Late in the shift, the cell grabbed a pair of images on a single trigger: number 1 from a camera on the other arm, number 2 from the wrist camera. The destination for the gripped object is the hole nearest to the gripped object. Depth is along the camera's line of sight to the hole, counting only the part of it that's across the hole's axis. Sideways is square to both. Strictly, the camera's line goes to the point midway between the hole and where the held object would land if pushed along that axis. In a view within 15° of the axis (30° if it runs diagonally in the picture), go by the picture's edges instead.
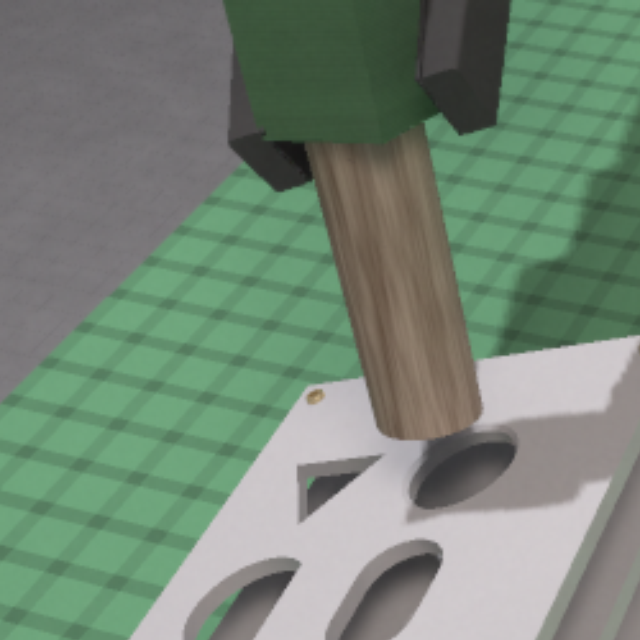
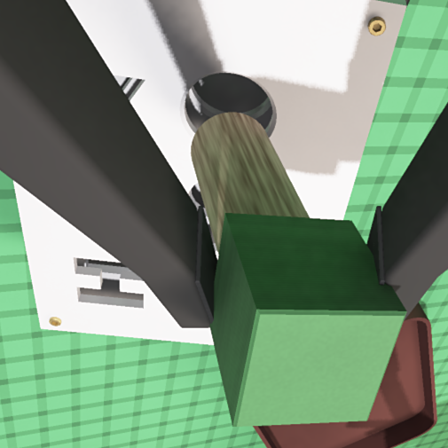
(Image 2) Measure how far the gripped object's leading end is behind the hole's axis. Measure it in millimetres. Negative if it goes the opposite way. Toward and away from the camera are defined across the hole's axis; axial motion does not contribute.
1.4

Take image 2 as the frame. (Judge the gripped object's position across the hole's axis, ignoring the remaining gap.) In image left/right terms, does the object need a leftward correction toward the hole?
Yes

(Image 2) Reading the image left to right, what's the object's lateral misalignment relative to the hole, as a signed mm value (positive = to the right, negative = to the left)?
+1.3 mm

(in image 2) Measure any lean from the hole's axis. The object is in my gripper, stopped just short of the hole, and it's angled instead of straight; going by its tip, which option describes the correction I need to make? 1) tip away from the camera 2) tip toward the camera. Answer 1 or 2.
2

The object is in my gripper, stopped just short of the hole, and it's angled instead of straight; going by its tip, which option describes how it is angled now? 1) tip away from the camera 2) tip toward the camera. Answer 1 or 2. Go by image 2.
1

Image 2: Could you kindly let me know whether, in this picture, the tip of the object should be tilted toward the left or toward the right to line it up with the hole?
The tip should be tilted toward the right.

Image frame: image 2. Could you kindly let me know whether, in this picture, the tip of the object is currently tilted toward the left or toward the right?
The tip is tilted toward the left.
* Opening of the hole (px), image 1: (459, 465)
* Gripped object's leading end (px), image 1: (430, 416)
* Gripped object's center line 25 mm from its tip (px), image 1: (399, 284)
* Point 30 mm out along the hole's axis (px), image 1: (379, 335)
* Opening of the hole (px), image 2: (228, 115)
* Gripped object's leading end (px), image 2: (230, 150)
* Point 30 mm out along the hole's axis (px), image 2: (221, 191)
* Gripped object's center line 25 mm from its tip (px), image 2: (250, 199)
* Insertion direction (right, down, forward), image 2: [-0.02, -0.76, 0.65]
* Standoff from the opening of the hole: 12.7 mm
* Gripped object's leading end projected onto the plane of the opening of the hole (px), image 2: (233, 120)
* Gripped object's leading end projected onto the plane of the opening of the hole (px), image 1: (462, 469)

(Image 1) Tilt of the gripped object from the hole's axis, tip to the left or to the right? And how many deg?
Left, 17°
